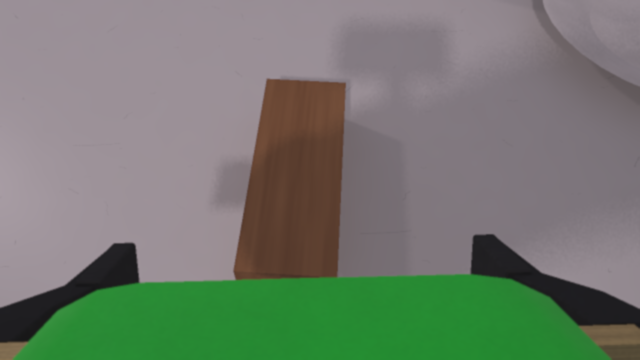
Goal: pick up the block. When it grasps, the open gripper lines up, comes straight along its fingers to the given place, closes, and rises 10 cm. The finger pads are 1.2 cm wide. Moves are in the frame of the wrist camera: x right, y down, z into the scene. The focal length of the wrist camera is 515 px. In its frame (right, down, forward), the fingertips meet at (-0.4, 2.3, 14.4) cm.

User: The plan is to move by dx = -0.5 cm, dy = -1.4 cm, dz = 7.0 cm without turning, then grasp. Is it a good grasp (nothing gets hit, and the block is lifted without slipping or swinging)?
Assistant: No

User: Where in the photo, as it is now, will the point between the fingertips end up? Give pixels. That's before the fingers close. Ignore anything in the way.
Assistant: (298, 201)

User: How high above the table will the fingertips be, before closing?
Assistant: 3.5 cm
